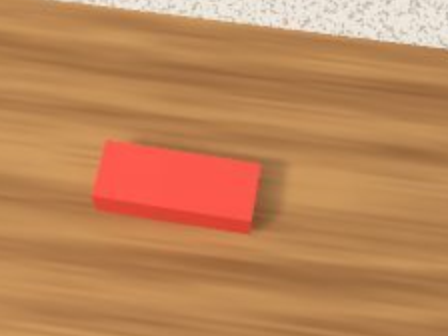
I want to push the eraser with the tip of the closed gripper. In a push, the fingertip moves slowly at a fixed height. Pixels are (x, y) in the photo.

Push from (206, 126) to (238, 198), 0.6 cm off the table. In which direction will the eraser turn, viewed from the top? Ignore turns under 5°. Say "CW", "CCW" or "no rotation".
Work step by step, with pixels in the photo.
In the photo, it goes mostly down.
The center of mass is at (177, 187).
The push's line passes right of the center of mass.
Pushing down, right of the center of mass, turns it clockwise.
Answer: CW
